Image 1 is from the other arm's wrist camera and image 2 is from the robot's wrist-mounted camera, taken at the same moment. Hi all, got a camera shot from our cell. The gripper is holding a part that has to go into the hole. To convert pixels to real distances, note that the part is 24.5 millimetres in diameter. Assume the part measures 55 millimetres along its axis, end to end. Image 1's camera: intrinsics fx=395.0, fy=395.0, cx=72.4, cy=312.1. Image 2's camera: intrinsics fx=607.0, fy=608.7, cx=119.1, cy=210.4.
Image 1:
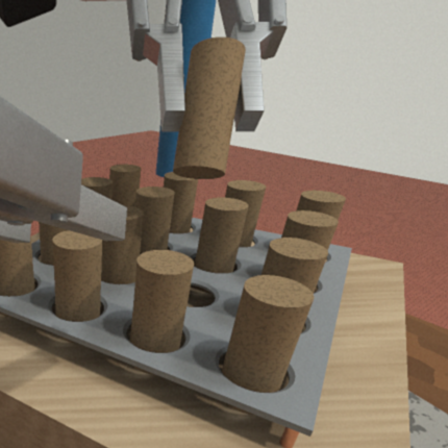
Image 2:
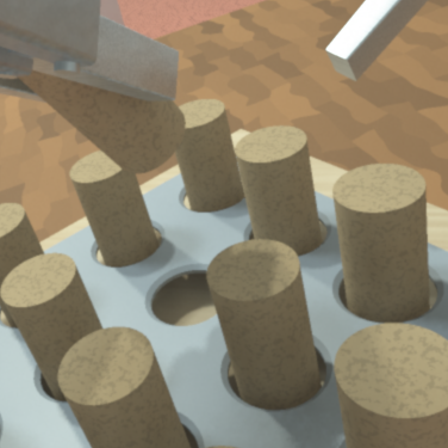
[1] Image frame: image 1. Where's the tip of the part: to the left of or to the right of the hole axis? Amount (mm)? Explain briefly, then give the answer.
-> Bottom at (198, 173), hole at (189, 292)
Gap along the axis ≈ 65.8 mm
Pushed straight in, it lands at (179, 290)
Its miss has a component of 9.8 px to the left
Scale that way ≈ 1.8 px/mm
Offset = 9.8 / 1.8 = 5.4 mm
Final answer: 5.4 mm left
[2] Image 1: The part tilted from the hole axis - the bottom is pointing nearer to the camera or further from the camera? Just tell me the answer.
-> Nearer
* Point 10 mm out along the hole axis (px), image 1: (192, 276)
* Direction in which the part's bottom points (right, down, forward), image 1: [-0.13, 0.99, 0.12]
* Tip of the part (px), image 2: (149, 137)
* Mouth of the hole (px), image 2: (188, 293)
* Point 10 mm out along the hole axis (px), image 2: (181, 272)
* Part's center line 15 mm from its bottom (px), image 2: (120, 109)
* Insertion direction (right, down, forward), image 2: [0.29, 0.80, 0.52]
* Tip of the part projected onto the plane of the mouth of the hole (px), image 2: (198, 299)
